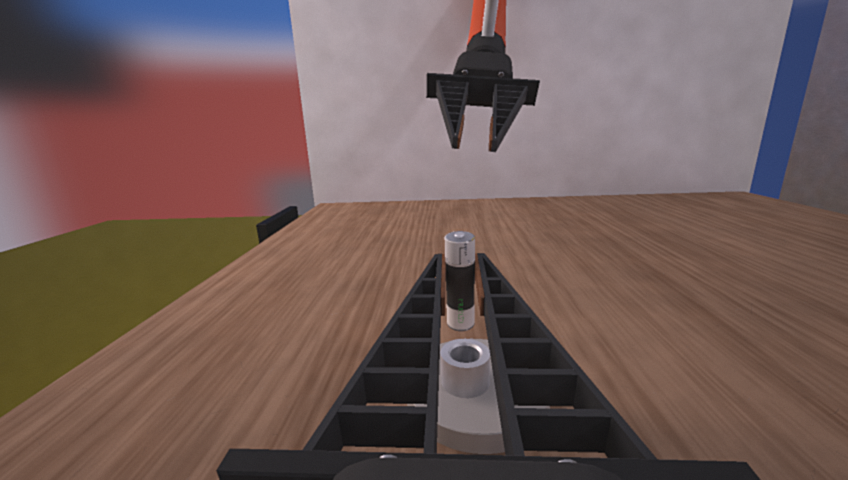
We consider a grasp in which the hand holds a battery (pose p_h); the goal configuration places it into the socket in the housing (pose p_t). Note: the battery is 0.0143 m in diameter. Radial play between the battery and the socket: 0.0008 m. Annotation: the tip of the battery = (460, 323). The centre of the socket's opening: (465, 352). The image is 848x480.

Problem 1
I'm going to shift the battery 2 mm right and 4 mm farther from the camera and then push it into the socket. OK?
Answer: Not yet. That move goes the wrong way. Tilt the battery's tail end 7 degrees farther from the camera, pivoting on its bottom. Shift the battery 2 mm right and 4 mm closer to the camera. Then guide it straight in.
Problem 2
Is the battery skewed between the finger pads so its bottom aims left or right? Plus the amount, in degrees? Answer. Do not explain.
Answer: 0 degrees
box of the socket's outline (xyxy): [450, 343, 480, 361]
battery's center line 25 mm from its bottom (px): (460, 282)
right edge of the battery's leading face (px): (474, 323)
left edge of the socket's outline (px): (450, 351)
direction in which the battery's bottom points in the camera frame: [0.05, 0.91, 0.41]
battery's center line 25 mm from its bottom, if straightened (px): (460, 279)
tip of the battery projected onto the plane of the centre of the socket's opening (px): (460, 347)
